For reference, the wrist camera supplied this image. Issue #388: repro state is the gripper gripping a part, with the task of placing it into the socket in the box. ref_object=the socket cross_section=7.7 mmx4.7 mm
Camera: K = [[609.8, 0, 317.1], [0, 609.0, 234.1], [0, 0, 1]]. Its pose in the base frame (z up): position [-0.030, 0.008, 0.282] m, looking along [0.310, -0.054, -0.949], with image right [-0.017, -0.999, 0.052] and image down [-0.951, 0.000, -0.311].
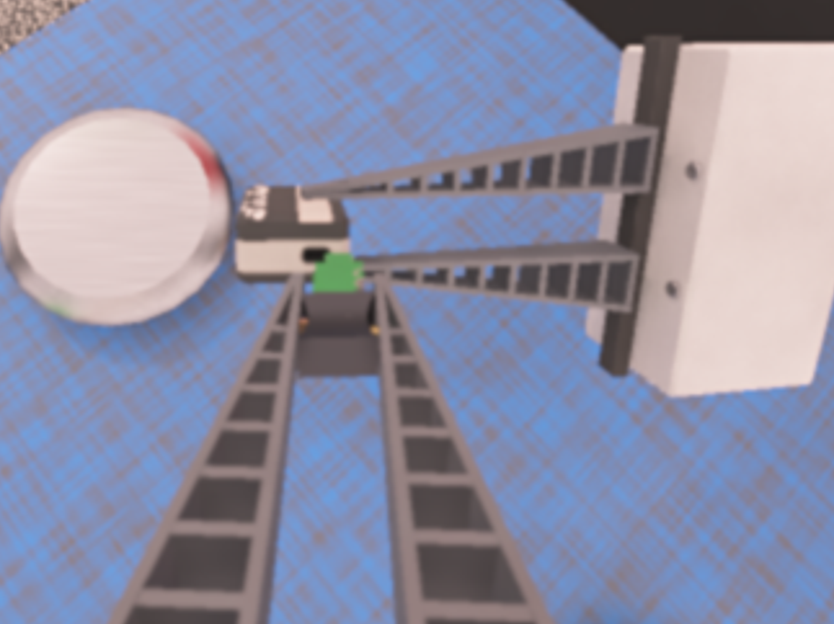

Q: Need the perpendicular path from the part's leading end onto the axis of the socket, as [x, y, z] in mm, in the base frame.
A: [0.7, 5.7, 0.5]
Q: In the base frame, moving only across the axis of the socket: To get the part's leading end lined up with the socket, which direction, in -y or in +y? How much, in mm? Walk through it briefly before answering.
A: Move right ≈ -5.4 mm, along [0.18, -0.98, 0.12]
Move away from the camera ≈ -2.1 mm, along [-0.81, -0.22, -0.55]
y: -5.4 × -0.98 + -2.1 × -0.22 = 5.8 mm
=> +y, 5.8 mm
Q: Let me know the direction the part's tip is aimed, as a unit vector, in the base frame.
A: [0.69, -0.09, -0.72]
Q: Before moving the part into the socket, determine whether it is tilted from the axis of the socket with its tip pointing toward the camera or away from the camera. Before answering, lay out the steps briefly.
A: Tip at (339, 260)
30 mm back along its center line: (338, 329)
If it were straight, that would be at (352, 307)
The difference has a component of 19.8 px away from the camera
At about 4.54 px/mm, that's 19.8 / 4.54 = 4.4 mm
Its rear end leans asin(4.4 / 30) = 8° that way, so its tip points toward the camera
=> Toward
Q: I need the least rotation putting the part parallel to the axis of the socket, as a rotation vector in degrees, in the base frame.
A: [4, 10, 3]
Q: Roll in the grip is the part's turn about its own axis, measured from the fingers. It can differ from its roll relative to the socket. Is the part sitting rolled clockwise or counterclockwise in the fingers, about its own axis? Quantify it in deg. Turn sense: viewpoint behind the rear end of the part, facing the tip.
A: Counterclockwise, 4°
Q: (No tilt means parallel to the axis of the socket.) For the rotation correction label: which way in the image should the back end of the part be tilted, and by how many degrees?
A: Right, 7°
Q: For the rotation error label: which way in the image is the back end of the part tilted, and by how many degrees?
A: Left, 7°
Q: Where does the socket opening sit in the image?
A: (316, 255)
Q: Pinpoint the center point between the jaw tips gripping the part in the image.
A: (338, 285)
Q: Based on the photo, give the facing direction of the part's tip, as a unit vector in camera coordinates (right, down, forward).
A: [0.04, -0.43, 0.90]
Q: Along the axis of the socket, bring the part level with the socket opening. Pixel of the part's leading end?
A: (339, 258)
